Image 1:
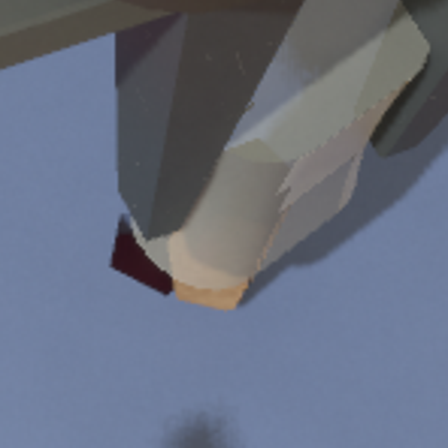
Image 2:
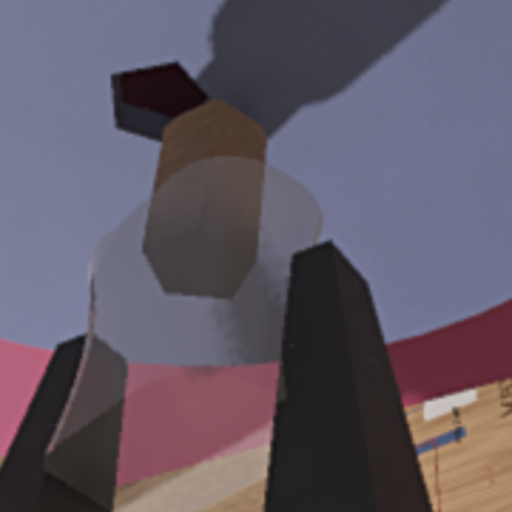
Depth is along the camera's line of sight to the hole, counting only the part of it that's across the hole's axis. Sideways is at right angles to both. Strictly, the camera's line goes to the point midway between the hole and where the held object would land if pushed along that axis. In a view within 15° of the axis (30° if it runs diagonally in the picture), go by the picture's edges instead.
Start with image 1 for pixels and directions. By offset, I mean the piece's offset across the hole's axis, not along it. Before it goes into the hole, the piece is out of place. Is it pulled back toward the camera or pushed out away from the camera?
Pulled back
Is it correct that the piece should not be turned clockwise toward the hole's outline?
No
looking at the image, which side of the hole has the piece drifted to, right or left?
right
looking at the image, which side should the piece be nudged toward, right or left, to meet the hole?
left
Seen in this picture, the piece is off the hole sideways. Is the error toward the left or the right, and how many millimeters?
Toward the right, 7.9 mm
